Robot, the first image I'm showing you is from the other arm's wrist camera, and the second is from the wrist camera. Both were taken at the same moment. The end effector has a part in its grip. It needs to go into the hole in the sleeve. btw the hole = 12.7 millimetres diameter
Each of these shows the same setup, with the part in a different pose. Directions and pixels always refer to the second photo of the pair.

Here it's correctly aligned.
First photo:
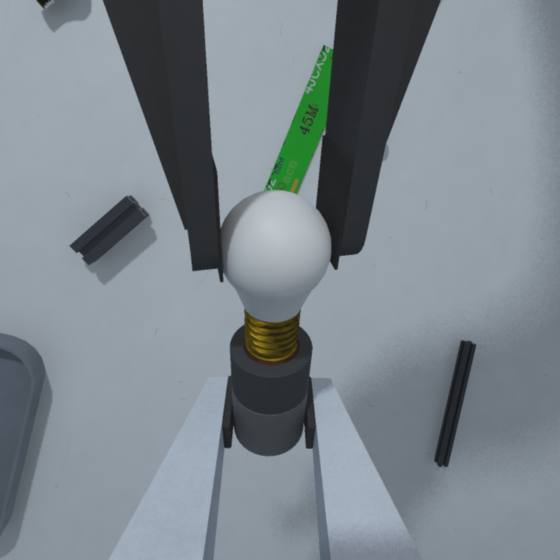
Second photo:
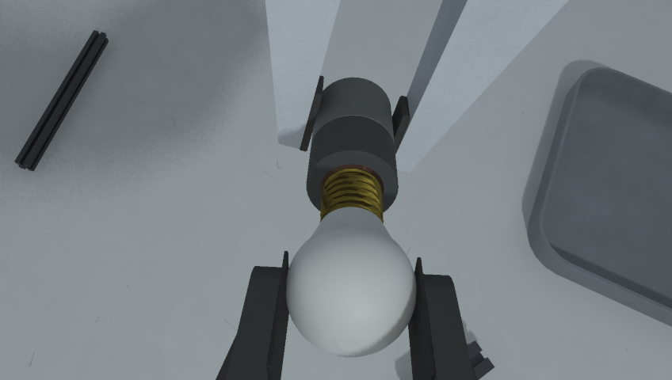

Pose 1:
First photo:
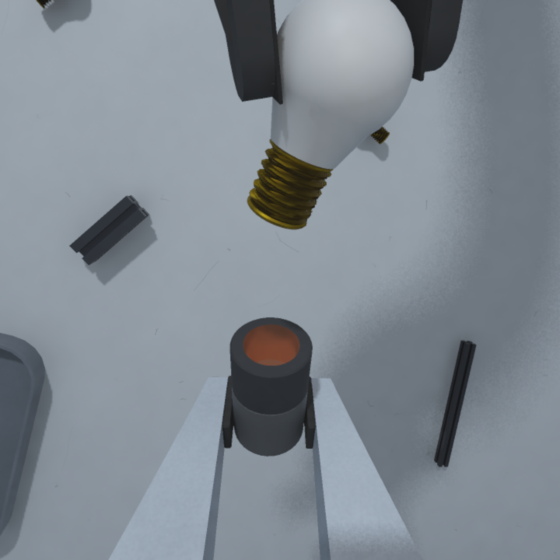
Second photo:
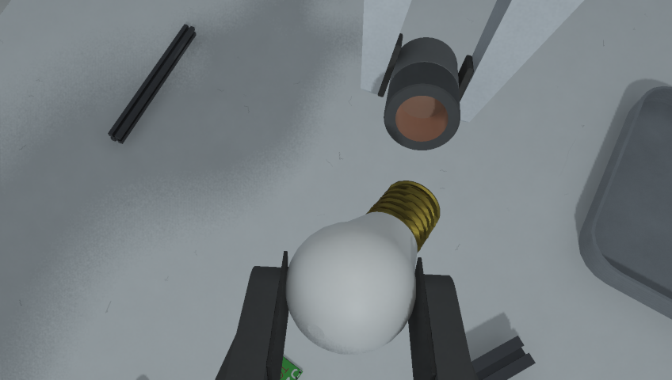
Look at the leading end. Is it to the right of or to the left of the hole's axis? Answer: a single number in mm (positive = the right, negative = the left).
-1

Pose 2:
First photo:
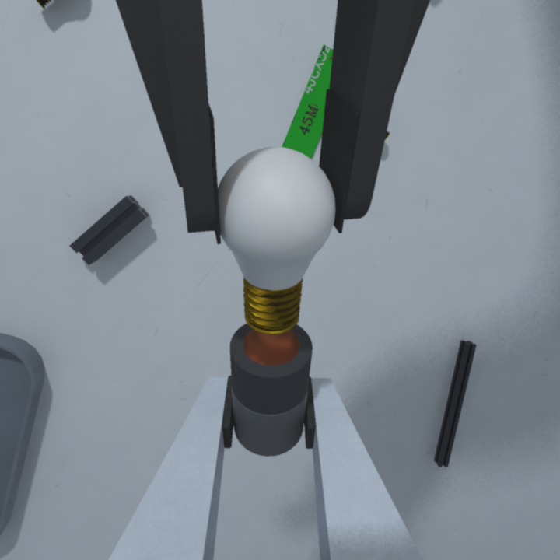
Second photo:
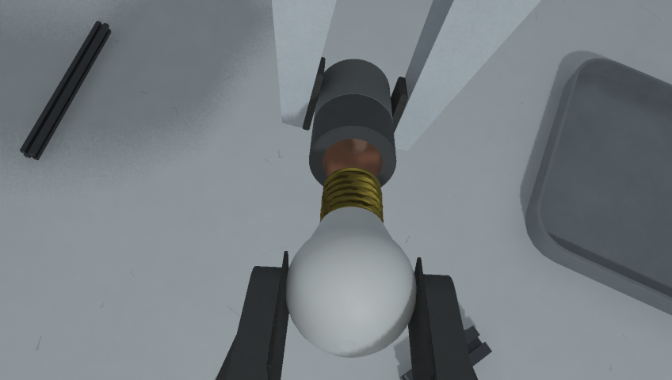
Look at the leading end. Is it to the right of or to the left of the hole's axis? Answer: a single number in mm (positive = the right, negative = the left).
0
